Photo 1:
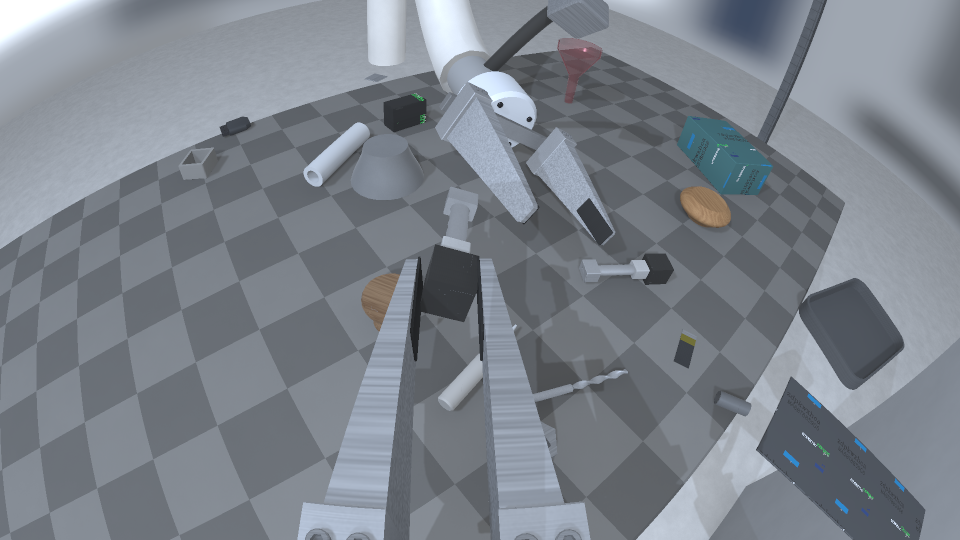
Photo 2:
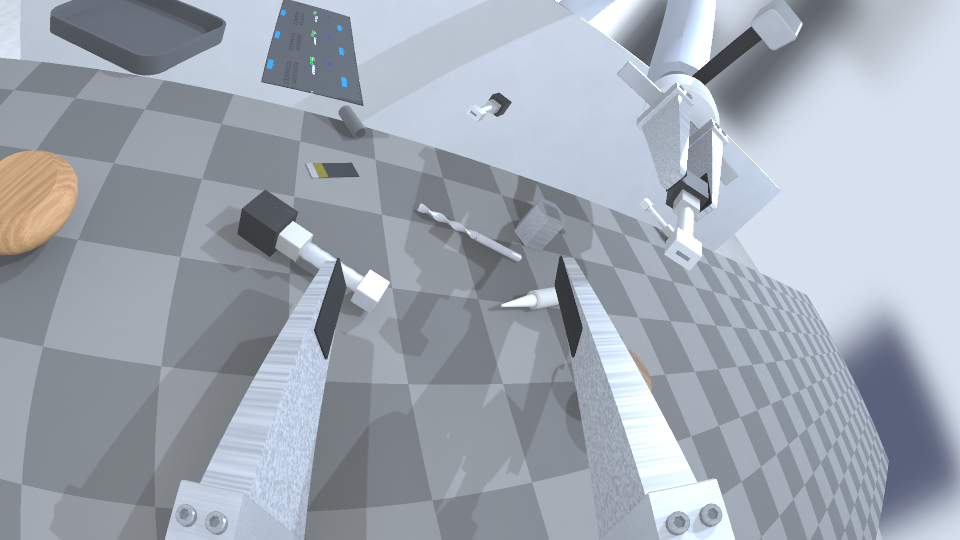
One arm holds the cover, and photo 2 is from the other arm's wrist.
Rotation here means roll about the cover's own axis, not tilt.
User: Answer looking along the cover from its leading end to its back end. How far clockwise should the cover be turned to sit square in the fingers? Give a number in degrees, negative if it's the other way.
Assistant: 16
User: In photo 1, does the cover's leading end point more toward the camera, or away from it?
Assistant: away
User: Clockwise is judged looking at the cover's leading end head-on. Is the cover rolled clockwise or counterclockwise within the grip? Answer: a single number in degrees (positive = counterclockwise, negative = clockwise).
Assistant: 16
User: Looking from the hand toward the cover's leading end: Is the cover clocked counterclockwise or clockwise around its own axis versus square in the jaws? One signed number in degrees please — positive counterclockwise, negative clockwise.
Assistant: -16
